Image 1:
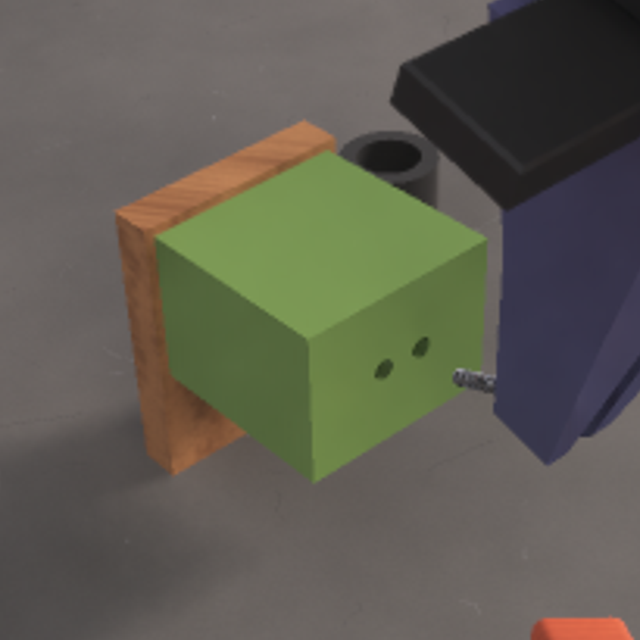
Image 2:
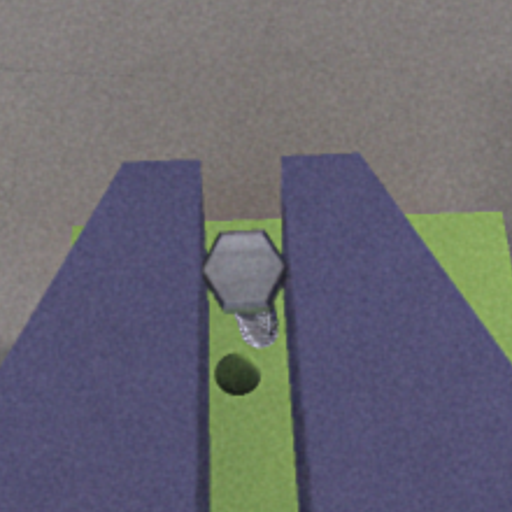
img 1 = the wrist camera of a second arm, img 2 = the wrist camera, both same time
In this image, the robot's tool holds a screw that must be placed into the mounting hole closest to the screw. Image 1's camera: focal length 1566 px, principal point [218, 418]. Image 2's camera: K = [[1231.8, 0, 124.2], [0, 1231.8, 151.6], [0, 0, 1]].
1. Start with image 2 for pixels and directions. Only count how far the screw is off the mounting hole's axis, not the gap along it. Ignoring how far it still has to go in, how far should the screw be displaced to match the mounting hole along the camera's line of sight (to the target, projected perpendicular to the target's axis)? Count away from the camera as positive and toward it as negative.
+1 mm
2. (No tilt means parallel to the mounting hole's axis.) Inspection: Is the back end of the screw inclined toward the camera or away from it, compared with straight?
The back end is inclined 18° toward the camera.
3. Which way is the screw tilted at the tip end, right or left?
Right
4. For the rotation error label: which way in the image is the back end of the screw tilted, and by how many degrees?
Left, 2°
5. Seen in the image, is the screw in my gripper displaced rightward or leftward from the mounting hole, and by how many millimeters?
Rightward, 2 mm
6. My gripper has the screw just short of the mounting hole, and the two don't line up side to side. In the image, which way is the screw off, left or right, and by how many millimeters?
Right, 2 mm
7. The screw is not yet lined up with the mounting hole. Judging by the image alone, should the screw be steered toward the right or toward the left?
Toward the left
